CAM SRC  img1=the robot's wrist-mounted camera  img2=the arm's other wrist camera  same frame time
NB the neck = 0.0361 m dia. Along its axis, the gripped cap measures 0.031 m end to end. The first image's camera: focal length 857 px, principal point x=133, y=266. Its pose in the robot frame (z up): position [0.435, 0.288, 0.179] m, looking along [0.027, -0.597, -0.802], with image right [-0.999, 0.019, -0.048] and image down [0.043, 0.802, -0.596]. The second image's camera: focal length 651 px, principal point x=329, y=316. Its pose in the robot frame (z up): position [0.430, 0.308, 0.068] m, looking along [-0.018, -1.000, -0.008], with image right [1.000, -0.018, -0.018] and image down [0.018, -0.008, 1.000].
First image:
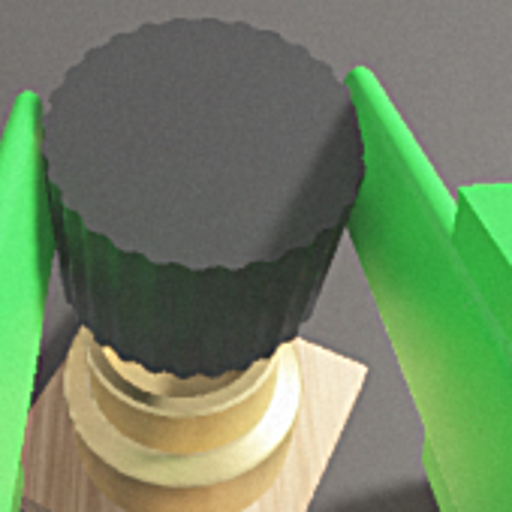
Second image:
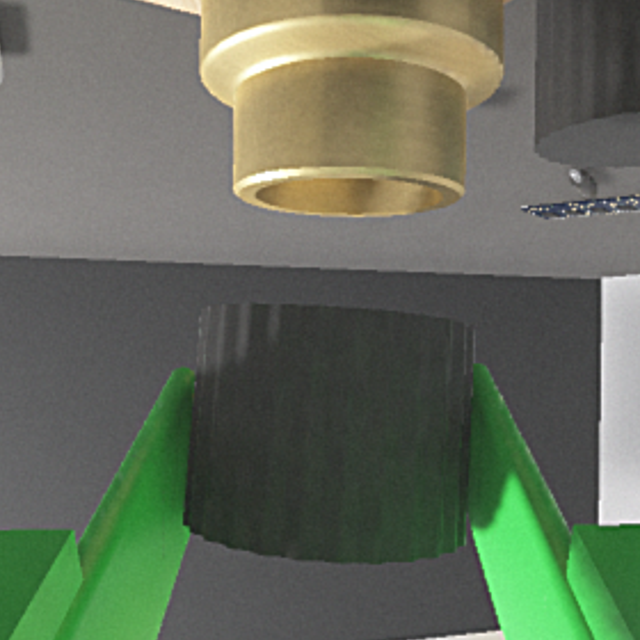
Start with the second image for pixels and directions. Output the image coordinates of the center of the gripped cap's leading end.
x=337, y=321
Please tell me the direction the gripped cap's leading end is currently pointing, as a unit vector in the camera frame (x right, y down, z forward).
[0.07, -0.99, 0.10]
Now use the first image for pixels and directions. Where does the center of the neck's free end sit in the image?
x=181, y=324
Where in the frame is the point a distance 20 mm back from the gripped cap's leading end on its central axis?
x=198, y=183
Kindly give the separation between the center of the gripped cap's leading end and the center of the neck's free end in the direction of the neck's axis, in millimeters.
19.4
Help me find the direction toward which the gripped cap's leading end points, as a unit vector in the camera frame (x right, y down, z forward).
[0.00, 0.52, 0.85]
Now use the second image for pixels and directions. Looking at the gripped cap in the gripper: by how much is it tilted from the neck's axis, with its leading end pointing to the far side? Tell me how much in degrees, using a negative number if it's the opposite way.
+5
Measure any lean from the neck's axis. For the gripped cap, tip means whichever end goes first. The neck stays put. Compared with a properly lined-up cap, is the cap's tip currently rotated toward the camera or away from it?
The tip is rotated 5° away from the camera.
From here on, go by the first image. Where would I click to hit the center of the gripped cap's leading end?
x=190, y=258
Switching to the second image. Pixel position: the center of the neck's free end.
x=348, y=198
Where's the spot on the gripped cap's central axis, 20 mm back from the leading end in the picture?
x=328, y=449
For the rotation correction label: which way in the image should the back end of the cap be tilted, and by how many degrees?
Right, 3°
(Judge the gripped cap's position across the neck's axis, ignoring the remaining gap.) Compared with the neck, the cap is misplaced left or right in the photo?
Left
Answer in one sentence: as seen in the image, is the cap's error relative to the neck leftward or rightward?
Its error is leftward.
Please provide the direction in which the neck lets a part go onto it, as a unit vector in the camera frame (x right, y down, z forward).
[0.02, -1.00, 0.01]
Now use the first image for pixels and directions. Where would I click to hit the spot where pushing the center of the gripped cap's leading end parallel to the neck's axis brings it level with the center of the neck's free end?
x=189, y=323
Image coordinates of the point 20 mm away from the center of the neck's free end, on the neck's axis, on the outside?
x=181, y=257
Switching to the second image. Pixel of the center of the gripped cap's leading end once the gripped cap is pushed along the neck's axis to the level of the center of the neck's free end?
x=339, y=198
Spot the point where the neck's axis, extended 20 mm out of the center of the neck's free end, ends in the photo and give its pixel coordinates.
x=346, y=325
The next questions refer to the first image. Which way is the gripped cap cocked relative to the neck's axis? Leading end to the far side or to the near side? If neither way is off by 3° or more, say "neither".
Far side
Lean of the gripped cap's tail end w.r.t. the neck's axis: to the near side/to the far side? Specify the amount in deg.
5° to the near side
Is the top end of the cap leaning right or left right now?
Right
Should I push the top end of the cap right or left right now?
Left
